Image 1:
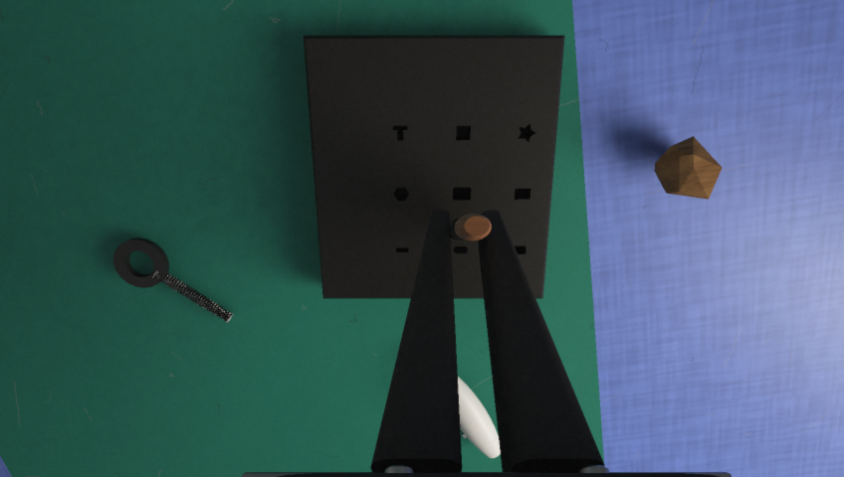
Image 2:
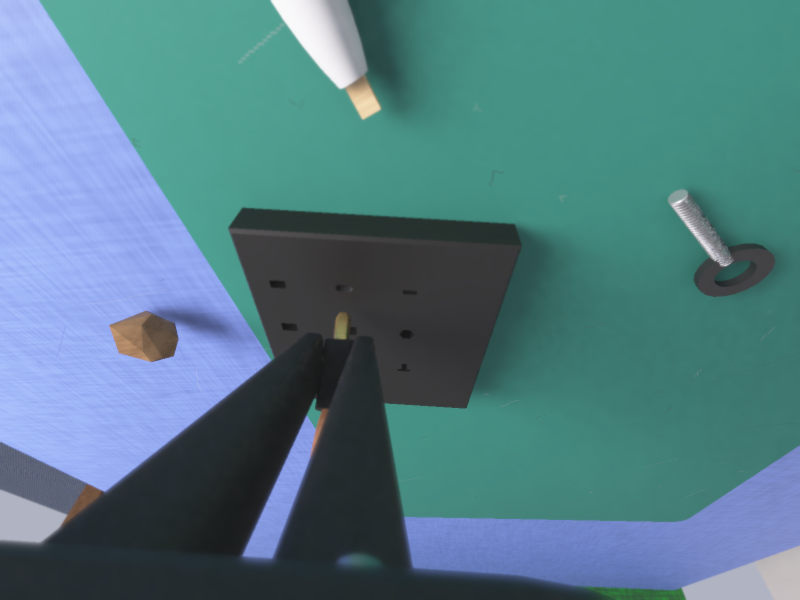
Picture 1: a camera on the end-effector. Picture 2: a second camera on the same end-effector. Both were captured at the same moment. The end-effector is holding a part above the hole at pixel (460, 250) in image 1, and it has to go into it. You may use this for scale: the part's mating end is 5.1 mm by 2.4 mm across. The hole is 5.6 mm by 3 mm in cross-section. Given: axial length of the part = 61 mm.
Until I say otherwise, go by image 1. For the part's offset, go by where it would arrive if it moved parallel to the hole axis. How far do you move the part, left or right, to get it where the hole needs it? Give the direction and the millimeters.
1.9 mm left
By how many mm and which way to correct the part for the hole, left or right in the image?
1.9 mm left
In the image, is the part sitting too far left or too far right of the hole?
Right
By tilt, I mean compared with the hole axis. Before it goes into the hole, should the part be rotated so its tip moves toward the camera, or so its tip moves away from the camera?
It should be rotated so its tip moves toward the camera.
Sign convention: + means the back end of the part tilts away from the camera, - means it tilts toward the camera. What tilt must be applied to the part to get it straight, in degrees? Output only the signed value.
+18
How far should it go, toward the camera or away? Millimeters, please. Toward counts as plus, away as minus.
-8.3 mm
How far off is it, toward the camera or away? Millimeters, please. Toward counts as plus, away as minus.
+8.3 mm
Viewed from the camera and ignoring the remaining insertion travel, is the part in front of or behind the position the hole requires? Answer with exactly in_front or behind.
in_front
